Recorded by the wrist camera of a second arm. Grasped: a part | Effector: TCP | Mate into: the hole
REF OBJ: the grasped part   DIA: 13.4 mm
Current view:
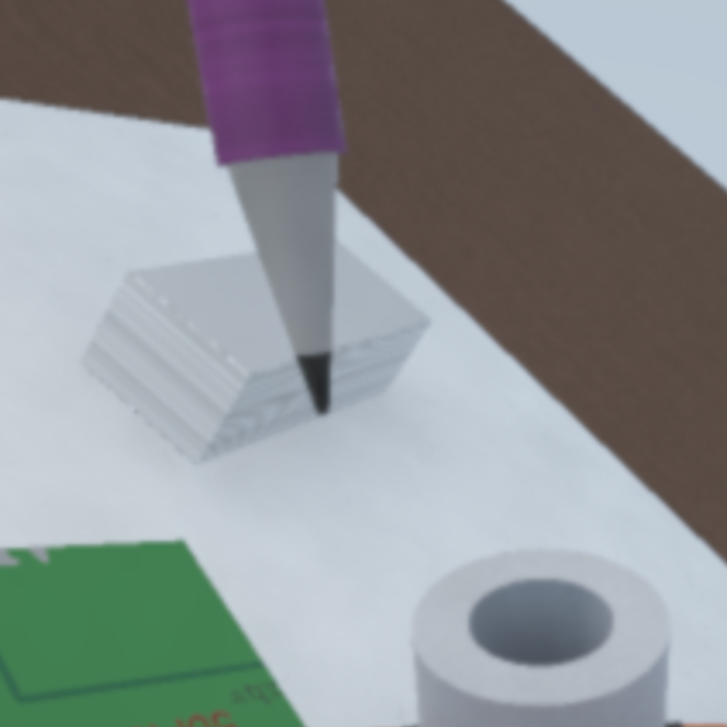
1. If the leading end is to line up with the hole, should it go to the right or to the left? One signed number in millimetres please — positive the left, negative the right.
-20.8

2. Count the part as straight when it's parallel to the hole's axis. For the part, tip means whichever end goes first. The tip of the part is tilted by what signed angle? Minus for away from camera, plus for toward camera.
+19°

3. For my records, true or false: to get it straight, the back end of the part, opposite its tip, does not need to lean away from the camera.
True

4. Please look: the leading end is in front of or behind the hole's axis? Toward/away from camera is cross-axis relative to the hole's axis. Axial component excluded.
behind

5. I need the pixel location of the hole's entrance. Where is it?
x=541, y=620

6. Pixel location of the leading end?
x=323, y=414

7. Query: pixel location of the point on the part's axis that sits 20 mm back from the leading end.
x=293, y=227

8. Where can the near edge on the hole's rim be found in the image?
x=549, y=666

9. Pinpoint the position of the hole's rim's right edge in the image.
x=613, y=614

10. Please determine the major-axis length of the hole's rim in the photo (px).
145

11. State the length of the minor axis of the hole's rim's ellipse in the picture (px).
87

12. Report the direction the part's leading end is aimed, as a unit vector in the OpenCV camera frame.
[0.12, 0.97, 0.22]

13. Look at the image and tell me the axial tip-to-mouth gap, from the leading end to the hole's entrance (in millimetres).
10.8

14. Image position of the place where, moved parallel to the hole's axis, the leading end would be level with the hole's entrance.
x=332, y=498

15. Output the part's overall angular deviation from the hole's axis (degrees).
19
